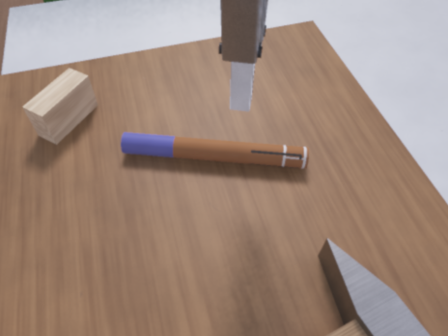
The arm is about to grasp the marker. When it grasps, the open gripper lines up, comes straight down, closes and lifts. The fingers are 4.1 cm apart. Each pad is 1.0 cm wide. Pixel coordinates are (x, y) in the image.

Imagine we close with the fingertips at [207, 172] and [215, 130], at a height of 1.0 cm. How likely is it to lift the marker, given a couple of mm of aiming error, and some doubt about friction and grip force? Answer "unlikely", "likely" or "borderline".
borderline
